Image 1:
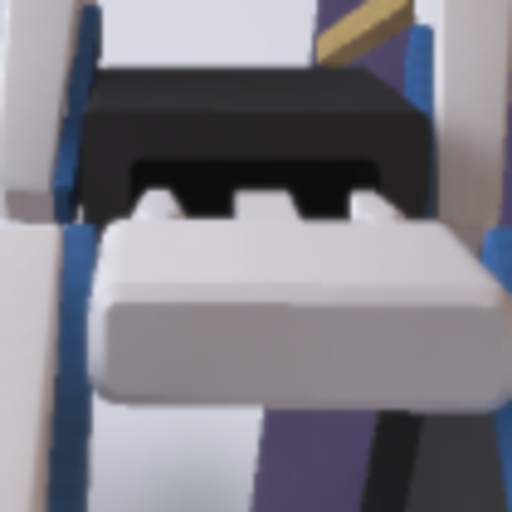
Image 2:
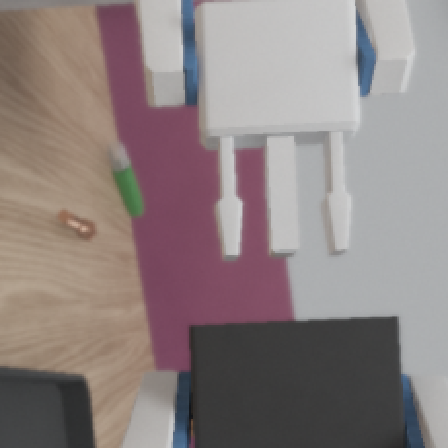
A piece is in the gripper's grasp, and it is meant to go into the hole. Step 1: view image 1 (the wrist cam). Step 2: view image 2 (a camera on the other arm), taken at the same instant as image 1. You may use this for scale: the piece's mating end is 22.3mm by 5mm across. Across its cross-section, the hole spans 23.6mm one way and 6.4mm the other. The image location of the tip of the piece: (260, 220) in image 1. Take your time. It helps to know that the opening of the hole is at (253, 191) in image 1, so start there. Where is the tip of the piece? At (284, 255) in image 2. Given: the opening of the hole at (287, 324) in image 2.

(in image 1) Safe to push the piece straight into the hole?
Yes. It's lined up and straight, so slide it straight in.
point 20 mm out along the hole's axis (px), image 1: (267, 235)
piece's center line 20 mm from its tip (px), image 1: (277, 272)
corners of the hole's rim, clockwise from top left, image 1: (128, 157), (381, 159), (378, 226), (128, 223)
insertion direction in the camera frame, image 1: [0.07, -0.20, 0.98]
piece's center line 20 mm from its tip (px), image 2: (278, 135)
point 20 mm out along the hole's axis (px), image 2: (282, 204)
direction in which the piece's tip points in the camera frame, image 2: [0.05, 1.00, -0.01]
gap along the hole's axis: 11.6 mm
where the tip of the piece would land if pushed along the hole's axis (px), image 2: (287, 325)
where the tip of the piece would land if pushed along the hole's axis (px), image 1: (253, 196)

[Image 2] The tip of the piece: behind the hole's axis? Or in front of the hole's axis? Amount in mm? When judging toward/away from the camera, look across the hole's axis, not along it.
0.4 mm behind
